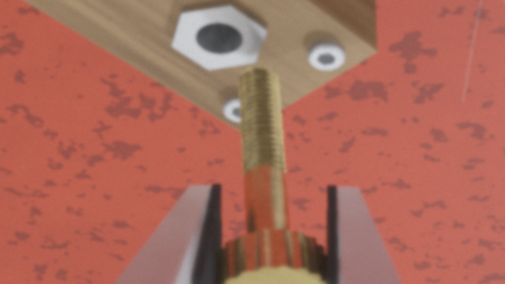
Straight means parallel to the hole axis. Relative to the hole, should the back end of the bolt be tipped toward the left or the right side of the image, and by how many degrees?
Toward the left side, 6 degrees
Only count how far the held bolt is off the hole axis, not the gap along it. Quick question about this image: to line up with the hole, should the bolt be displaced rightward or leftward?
It should be displaced leftward.
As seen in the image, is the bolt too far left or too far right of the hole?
Too far right
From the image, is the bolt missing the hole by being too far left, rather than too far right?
No
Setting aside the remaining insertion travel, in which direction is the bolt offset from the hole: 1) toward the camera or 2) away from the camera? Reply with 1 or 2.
2
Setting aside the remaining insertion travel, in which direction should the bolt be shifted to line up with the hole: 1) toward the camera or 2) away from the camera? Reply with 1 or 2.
1
